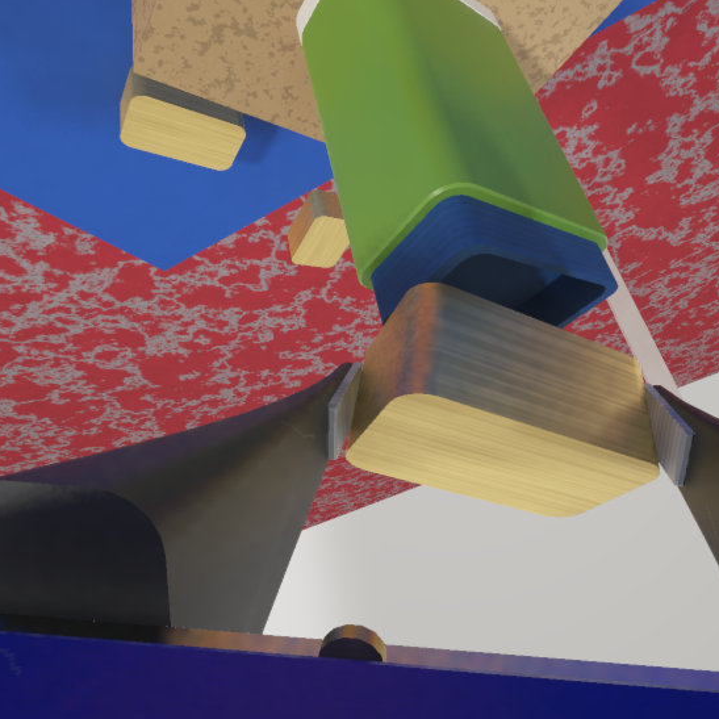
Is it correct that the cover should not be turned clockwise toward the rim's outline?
No
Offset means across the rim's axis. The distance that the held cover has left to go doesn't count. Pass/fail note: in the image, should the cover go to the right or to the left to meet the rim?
To the right
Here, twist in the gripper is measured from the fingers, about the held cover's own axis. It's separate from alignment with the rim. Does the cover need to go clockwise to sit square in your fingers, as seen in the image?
No
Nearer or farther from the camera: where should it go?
nearer
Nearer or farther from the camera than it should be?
farther
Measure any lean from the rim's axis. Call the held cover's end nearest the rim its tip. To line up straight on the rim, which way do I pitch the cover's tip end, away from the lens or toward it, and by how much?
Toward the lens, 16°
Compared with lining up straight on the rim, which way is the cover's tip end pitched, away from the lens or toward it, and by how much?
Away from the lens, 16°
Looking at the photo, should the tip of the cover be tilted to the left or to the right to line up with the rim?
To the left.
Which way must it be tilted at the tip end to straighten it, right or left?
left
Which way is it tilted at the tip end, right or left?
right
